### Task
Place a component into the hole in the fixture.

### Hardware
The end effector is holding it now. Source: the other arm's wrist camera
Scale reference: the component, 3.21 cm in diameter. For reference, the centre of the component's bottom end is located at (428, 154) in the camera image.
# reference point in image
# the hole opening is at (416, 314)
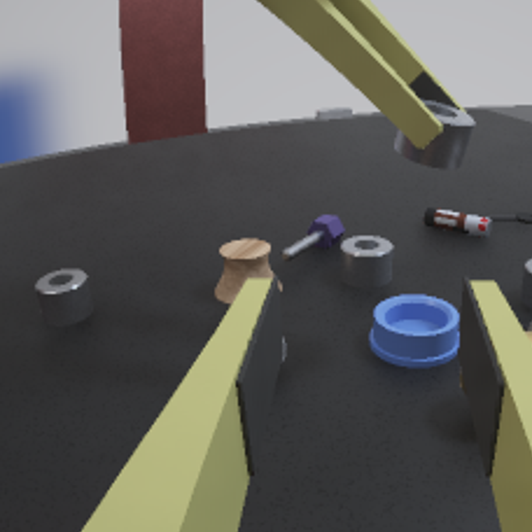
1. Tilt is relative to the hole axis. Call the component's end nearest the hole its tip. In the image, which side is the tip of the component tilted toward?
Left
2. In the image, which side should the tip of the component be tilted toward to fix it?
Right
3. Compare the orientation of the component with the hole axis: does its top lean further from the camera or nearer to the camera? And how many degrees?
Nearer, 5°
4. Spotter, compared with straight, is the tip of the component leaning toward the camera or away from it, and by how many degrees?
Away from the camera, 5°
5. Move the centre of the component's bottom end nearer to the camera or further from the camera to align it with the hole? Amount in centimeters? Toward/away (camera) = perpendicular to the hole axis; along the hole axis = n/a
Unclear from this view: probably between 1.3 cm nearer and 0.3 cm nearer. A closer look or another angle would help.
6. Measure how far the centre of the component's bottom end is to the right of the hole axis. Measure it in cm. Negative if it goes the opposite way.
0.1
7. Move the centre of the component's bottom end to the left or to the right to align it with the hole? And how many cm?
Left, 0.1 cm
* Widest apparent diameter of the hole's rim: 64 px
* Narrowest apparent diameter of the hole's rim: 30 px
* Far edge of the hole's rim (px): (417, 299)
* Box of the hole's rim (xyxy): [384, 299, 448, 330]
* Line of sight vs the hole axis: 62°
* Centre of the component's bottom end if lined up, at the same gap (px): (425, 157)
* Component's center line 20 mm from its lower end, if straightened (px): (430, 112)
